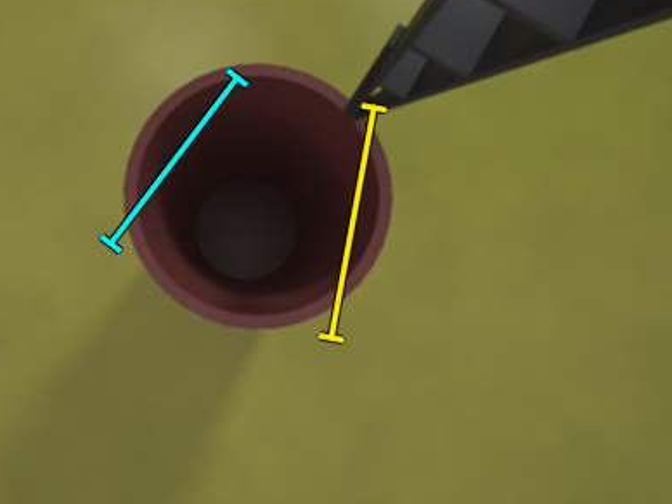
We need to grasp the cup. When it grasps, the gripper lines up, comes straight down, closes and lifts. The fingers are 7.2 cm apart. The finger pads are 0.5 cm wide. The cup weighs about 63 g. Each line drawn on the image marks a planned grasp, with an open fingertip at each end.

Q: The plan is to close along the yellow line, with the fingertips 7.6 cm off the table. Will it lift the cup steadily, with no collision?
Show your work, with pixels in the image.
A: Open fingertips: (331, 337) and (374, 107)
Way in: clear.
The fingers overlap it by 2.1 cm from their tips.
They meet a corner or a slope.
That's too steep for friction to hold.
Answer: No.
